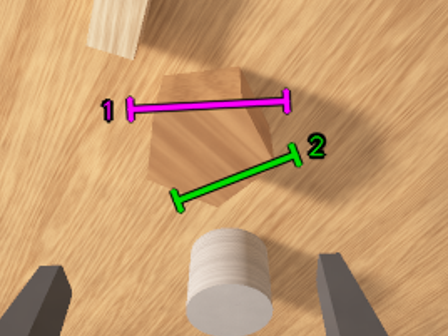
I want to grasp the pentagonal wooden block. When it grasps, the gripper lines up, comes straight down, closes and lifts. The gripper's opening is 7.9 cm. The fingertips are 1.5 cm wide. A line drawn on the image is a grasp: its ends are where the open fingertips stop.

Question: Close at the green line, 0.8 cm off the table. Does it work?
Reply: No
